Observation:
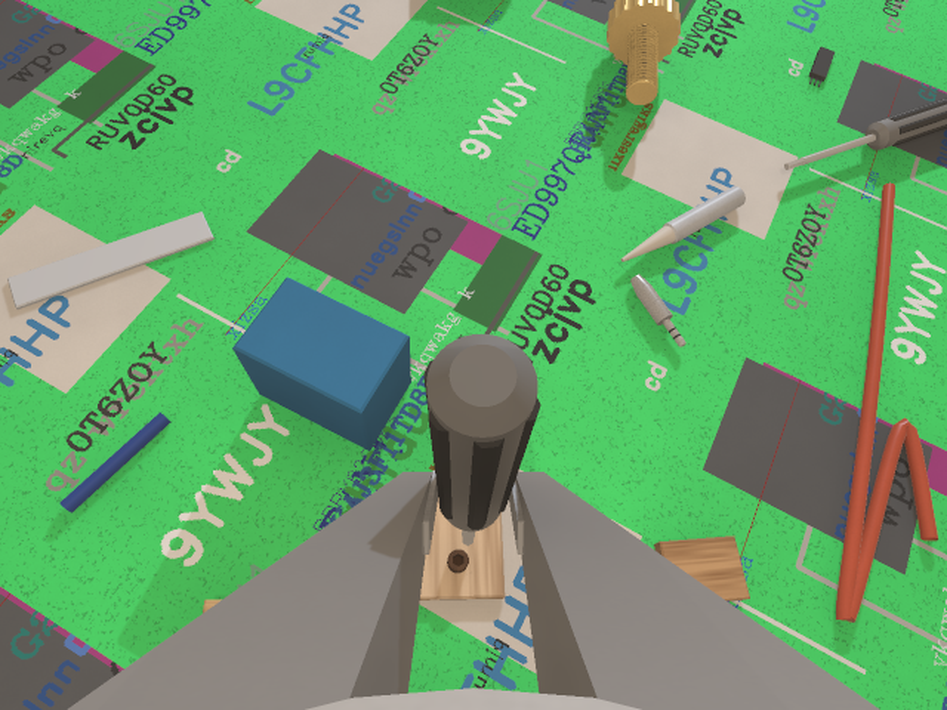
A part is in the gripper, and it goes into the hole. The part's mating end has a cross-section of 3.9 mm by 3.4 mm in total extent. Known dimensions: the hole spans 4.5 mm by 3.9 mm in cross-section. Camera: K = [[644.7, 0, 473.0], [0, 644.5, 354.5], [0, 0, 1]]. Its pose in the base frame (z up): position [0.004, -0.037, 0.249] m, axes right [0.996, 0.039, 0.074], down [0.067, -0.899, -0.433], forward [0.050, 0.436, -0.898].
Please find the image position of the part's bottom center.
(467, 539)
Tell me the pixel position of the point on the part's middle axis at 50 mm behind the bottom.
(470, 508)
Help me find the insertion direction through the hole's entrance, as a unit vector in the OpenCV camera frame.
[-0.07, 0.43, 0.90]
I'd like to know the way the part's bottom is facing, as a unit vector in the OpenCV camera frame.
[-0.02, 0.42, 0.91]
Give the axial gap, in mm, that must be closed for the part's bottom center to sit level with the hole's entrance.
Can't tell exactly from nearly end-on: probably 13 to 38 mm. A look from the side would help.
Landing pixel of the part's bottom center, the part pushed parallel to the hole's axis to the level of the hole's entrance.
(462, 555)
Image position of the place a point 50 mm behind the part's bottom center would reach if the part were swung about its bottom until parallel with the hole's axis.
(481, 504)
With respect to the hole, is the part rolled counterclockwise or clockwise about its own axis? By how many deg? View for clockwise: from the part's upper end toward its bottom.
Unclear from this view: somewhere between 7° clockwise and 25° counterclockwise. A closer look or another angle would help.
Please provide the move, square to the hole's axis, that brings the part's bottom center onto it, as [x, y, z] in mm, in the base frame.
[-1.2, -1.7, 0.0]
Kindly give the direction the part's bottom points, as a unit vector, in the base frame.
[0.05, 0.02, -1.00]
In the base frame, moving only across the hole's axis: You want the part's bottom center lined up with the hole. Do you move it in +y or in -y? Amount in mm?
-y, 2 mm
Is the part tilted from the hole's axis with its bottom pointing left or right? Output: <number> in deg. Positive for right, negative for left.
+3
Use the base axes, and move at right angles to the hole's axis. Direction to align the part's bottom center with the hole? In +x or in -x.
-x
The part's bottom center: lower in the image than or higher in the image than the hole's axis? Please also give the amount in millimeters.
higher, 2 mm
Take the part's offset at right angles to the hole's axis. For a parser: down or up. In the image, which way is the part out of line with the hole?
up
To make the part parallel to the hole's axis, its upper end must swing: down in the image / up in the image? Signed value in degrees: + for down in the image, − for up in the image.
-1
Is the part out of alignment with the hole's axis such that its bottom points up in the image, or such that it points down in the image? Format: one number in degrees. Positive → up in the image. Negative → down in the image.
+1
